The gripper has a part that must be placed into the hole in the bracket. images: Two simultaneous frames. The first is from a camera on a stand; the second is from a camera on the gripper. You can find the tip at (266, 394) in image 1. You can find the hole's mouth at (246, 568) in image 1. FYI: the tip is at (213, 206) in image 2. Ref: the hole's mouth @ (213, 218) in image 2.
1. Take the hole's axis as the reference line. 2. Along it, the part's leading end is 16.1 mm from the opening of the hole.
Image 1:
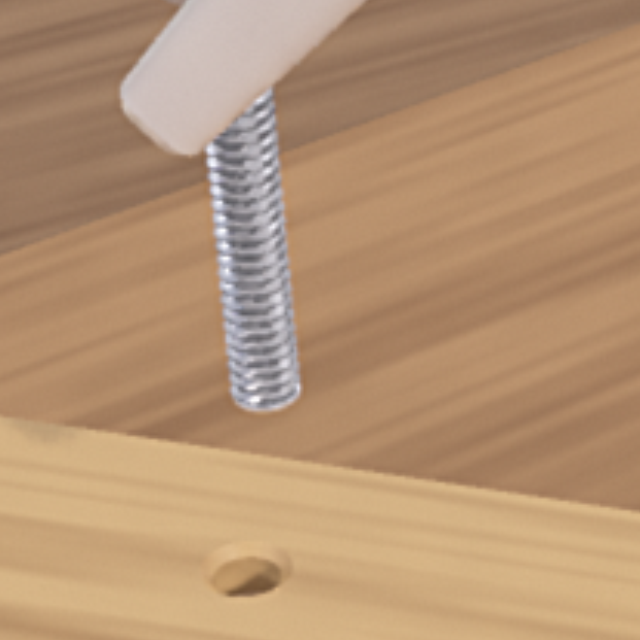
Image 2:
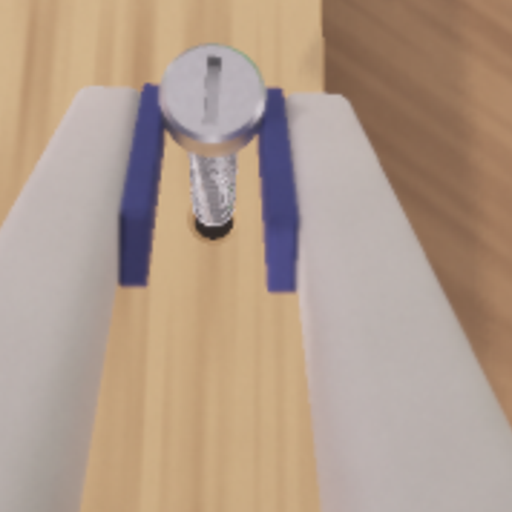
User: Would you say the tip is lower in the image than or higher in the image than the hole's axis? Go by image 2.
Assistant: Lower
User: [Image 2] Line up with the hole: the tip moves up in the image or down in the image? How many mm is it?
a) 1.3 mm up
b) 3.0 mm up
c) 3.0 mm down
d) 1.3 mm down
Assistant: b
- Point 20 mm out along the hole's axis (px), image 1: (222, 342)
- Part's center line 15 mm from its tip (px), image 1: (248, 213)
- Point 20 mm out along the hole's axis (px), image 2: (214, 171)
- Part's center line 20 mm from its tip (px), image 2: (213, 151)
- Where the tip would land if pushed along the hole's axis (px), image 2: (212, 240)
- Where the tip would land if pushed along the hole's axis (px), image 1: (283, 575)
